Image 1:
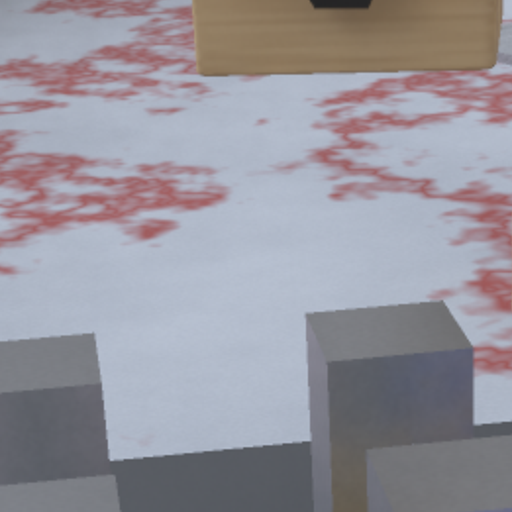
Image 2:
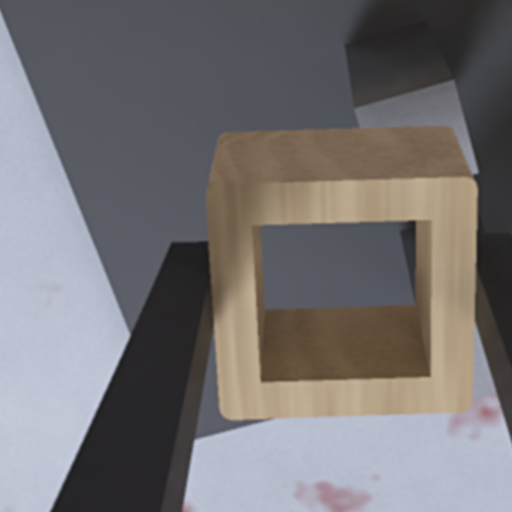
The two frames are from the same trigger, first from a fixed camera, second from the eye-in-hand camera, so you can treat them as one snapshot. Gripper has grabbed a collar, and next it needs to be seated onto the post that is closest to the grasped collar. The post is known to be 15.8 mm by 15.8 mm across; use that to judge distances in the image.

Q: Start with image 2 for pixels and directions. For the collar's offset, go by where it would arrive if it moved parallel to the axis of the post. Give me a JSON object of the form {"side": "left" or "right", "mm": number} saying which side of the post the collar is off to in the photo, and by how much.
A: {"side": "left", "mm": 13.6}
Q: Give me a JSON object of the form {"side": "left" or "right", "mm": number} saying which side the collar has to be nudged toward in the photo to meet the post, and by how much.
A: {"side": "right", "mm": 13.6}
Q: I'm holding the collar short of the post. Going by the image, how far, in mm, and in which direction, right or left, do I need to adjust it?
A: 13.6 mm, right
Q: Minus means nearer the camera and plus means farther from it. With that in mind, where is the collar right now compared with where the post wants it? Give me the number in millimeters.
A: +1.5 mm
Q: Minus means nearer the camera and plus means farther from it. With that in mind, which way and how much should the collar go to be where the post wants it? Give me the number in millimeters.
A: -1.5 mm
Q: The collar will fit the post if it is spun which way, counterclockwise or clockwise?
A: counterclockwise
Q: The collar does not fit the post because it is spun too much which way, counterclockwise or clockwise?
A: clockwise
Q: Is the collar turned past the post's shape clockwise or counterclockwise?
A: clockwise
